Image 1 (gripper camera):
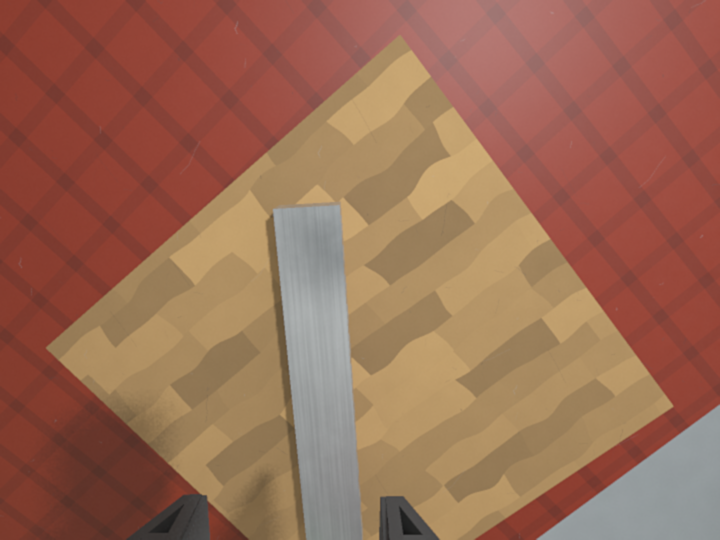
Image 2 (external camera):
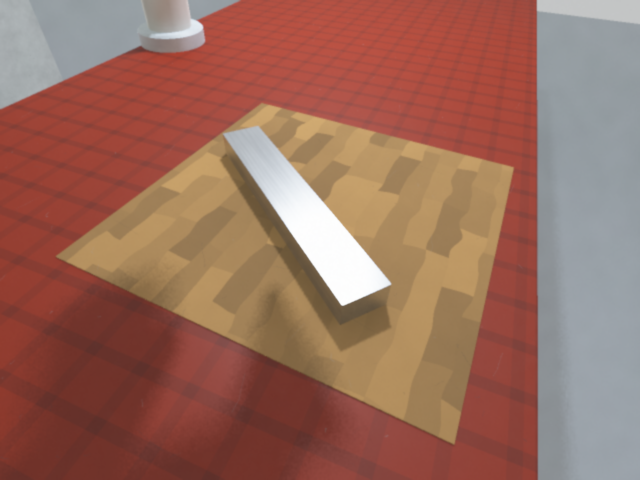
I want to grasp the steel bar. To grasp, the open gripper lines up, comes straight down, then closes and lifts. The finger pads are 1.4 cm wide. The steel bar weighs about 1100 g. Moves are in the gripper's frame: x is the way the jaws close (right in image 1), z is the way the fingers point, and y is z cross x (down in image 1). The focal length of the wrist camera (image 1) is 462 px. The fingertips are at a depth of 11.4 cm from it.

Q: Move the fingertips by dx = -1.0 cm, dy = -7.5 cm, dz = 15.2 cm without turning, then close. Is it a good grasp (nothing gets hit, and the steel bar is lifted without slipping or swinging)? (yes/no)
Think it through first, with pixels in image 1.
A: Open fingertips: (271, 181) and (350, 182)
Their height above the table: 0.5 cm
Way in: clear.
Between the pads: nothing. They close 0.3 cm to the side of it.
Answer: no
